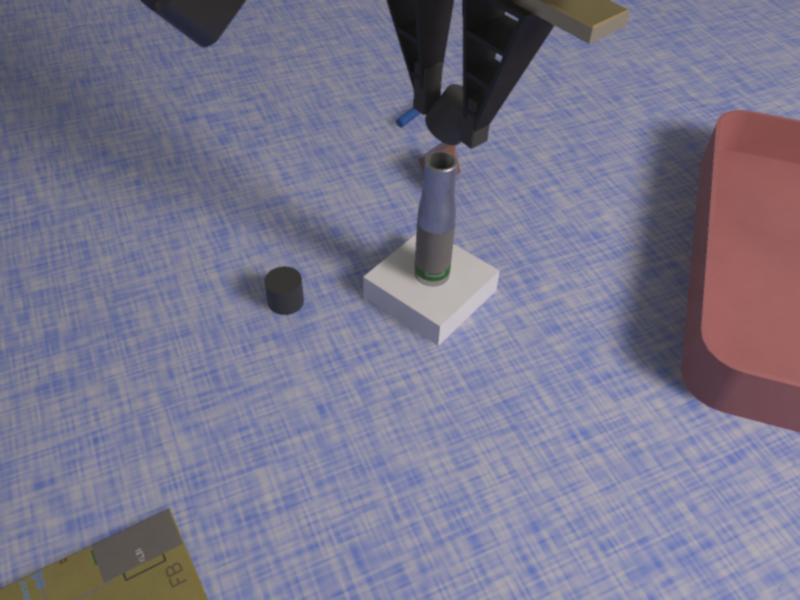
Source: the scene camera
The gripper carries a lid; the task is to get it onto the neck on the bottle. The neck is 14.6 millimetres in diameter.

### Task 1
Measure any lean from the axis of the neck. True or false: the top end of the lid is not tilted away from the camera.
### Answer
True
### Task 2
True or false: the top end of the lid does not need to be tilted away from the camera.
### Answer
False
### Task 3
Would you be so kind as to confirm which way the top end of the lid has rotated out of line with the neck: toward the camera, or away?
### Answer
Toward
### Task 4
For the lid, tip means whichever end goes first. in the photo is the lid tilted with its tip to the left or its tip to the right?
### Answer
left
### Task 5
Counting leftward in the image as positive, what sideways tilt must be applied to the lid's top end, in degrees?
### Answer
29°
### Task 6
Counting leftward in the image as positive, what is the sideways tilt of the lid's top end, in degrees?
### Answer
-29°
